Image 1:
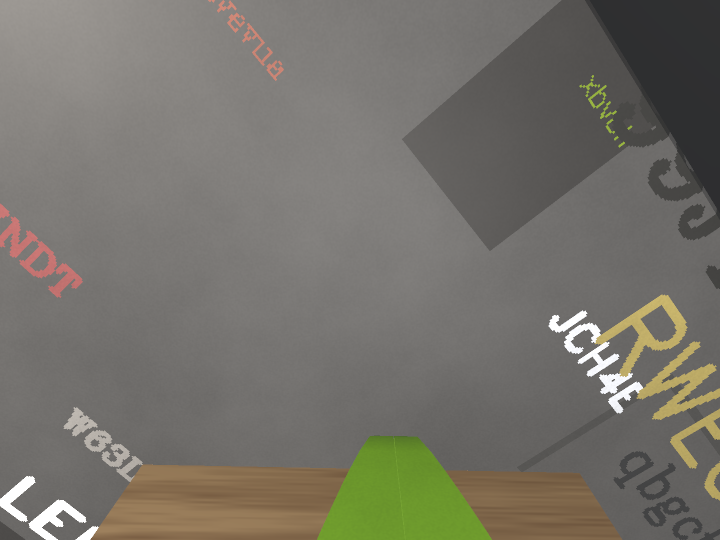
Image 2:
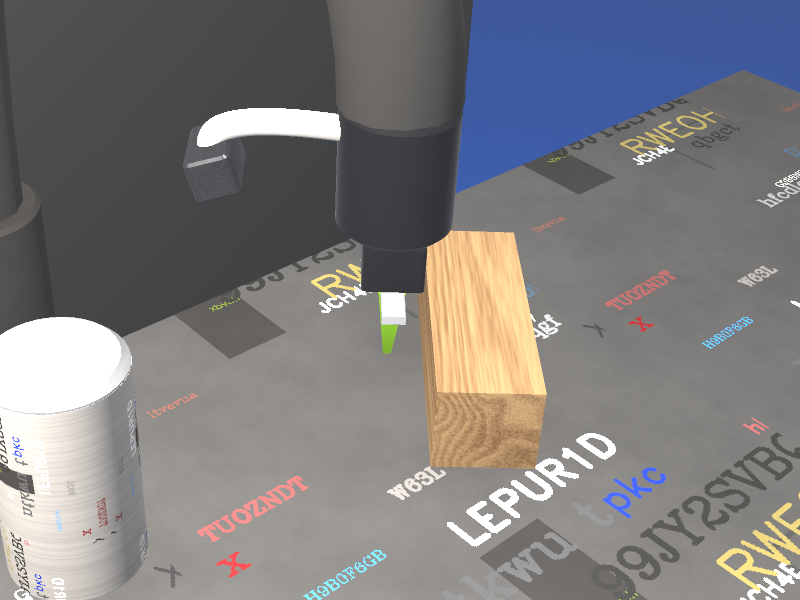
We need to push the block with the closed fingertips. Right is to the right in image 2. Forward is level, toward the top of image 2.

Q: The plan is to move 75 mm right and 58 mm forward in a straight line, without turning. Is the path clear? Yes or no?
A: No
